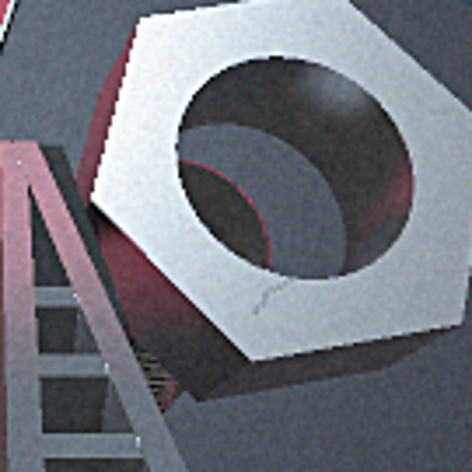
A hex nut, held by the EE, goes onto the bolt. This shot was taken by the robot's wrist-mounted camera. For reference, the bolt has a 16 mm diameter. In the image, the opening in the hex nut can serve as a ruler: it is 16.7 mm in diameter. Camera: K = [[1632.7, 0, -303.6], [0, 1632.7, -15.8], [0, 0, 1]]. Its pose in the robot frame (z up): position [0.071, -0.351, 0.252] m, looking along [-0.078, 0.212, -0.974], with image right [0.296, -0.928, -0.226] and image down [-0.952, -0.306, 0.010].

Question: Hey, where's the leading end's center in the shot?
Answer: (237, 223)
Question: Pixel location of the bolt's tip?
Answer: (177, 241)
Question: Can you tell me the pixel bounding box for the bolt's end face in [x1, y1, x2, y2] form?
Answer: [88, 160, 266, 327]
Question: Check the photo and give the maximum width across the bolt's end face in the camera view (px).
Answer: 184 px
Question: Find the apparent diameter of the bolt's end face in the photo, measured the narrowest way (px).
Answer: 160 px
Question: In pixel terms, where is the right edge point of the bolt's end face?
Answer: (265, 240)
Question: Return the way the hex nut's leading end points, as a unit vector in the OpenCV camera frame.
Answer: [0.00, 0.44, 0.90]
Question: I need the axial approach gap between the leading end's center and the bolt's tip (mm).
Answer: 7.6 mm
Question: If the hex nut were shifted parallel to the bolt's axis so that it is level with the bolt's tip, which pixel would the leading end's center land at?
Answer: (214, 255)
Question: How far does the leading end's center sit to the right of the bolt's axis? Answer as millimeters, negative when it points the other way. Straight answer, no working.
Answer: 2.8
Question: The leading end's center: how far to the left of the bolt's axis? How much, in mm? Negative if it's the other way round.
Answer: -2.8
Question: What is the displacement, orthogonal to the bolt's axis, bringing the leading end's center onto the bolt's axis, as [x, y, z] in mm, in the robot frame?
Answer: [0.1, 3.1, -0.1]
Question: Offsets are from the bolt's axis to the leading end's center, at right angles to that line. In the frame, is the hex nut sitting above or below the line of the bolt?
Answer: Below
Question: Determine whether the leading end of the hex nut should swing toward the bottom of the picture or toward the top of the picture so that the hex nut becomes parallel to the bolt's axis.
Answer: Down
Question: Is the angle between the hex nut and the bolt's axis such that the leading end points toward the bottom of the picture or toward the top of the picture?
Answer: Up
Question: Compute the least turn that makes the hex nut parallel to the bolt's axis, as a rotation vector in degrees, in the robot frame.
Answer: [-3, 1, 2]
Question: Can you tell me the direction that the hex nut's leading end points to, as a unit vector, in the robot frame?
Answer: [-0.49, 0.06, -0.87]
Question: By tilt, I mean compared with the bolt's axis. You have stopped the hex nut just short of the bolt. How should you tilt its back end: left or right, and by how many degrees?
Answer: Left, 3°
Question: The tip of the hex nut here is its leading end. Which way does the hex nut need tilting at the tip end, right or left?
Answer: Right
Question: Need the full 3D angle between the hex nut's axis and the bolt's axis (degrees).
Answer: 4 deg
